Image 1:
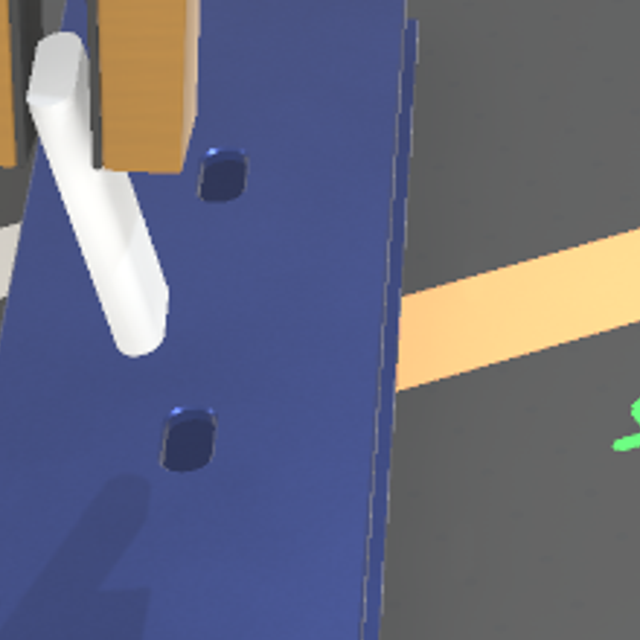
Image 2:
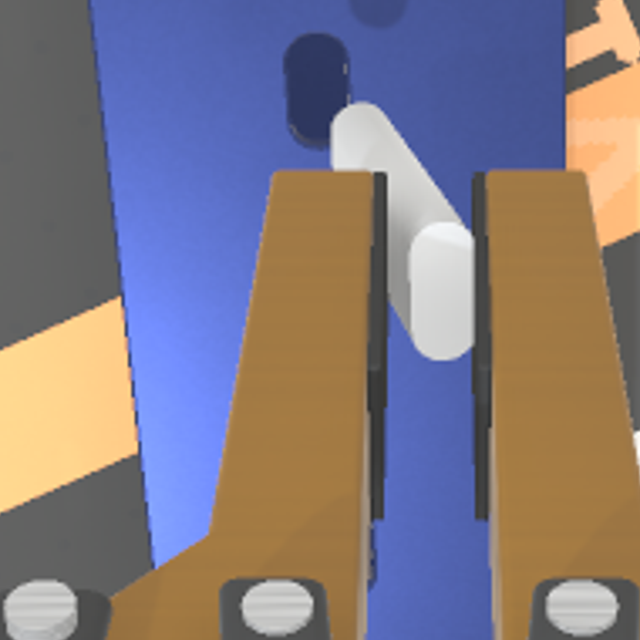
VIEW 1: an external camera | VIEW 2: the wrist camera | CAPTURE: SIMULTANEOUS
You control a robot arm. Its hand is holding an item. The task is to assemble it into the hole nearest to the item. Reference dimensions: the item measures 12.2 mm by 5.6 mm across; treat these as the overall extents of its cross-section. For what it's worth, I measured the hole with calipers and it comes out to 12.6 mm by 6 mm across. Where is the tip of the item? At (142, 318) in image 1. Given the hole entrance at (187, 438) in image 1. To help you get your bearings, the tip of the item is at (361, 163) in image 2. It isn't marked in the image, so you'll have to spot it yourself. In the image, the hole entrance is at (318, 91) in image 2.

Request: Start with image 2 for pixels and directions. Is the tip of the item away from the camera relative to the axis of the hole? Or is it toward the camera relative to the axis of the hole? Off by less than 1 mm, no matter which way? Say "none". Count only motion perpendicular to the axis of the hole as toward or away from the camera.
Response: none

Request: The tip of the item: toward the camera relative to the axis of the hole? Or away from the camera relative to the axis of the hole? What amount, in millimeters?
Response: 0.6 mm away

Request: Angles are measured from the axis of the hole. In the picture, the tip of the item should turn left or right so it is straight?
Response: right

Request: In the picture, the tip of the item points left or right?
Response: left

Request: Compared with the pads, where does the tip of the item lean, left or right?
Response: left

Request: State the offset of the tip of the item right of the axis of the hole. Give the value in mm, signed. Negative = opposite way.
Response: 3.2

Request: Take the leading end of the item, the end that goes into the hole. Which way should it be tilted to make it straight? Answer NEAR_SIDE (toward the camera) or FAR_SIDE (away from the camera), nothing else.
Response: NEAR_SIDE

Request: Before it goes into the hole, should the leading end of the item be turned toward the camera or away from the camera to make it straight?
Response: toward
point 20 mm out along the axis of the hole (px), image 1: (166, 293)
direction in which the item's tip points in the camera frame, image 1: [0.25, 0.57, 0.78]
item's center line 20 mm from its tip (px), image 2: (404, 230)
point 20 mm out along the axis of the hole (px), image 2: (329, 178)
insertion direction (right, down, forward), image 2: [-0.09, -0.49, 0.86]
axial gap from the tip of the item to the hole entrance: 16.7 mm
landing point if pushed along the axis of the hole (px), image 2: (350, 92)
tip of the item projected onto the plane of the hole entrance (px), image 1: (161, 438)

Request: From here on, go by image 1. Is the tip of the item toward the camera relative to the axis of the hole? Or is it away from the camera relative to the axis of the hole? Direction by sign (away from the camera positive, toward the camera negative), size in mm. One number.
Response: 0.9
